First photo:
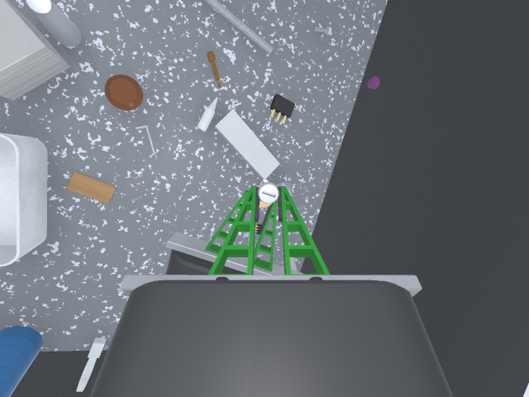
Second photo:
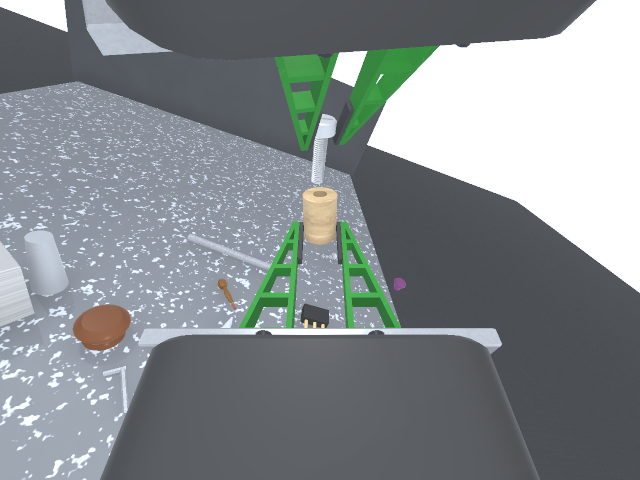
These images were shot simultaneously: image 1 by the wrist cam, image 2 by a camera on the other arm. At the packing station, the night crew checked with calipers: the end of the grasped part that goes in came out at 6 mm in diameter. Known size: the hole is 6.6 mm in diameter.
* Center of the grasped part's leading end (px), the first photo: [265, 183]
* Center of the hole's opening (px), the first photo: [262, 196]
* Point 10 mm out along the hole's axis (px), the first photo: [262, 197]
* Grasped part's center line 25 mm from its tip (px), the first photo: [268, 192]
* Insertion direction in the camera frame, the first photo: [-0.03, -0.08, 1.00]
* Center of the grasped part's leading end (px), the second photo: [316, 180]
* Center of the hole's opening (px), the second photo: [320, 193]
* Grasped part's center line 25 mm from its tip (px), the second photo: [322, 129]
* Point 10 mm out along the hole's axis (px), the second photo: [320, 173]
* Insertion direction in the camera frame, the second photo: [0.00, 0.82, 0.57]
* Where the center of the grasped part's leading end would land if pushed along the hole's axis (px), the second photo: [316, 185]
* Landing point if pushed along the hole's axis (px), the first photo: [264, 183]
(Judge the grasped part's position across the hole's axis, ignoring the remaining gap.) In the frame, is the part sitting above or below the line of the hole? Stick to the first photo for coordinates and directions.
Above
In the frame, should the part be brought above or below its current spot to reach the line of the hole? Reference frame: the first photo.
Below
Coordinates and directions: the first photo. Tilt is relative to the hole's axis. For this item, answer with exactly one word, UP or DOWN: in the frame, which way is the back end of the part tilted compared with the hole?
DOWN
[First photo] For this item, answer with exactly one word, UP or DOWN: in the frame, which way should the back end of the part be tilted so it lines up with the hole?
UP
